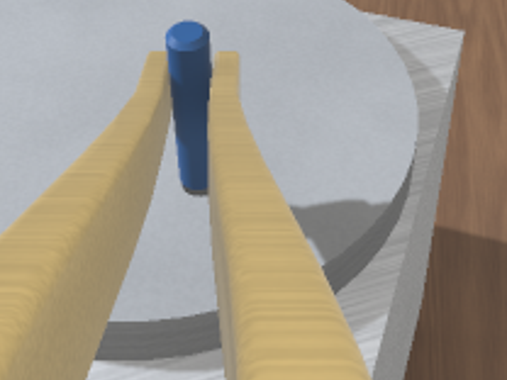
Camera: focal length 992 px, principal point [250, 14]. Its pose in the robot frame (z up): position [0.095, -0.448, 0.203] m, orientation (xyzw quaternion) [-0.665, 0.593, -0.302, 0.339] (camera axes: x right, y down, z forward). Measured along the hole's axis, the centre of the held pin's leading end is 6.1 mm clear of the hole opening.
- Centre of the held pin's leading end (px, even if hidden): [199, 178]
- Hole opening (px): [200, 182]
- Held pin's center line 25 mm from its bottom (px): [188, 54]
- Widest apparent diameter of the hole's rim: 39 px
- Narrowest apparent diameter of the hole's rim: 28 px
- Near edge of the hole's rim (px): [201, 196]
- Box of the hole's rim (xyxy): [181, 168, 220, 196]
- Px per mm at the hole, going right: 6.6
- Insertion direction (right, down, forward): [0.00, 0.81, 0.59]
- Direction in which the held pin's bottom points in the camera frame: [0.02, 0.74, 0.67]
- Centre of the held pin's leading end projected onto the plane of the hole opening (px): [200, 207]
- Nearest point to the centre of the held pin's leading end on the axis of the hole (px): [199, 153]

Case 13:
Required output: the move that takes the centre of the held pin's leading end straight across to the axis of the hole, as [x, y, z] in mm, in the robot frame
[5.1, 0.7, 0.0]

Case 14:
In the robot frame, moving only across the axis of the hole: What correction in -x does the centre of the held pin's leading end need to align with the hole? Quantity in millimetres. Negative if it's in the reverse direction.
-5.1

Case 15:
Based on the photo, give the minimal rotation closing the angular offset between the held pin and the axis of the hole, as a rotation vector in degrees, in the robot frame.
[0, 6, 0]

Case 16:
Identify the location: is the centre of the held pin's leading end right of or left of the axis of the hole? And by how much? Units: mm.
Left, 0.3 mm

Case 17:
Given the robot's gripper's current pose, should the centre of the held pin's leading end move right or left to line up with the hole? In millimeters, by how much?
Right, 0.3 mm

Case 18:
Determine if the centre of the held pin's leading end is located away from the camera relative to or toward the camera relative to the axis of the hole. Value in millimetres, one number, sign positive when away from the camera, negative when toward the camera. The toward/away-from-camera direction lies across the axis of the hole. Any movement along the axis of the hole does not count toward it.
-5.1

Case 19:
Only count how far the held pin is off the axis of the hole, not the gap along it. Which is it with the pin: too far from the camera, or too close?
Too close to the camera, 5.1 mm.

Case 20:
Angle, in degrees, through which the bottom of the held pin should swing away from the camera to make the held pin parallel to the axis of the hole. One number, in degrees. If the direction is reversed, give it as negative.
-6

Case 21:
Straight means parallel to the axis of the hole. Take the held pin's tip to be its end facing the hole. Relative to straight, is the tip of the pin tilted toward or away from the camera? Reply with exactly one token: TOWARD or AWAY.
AWAY
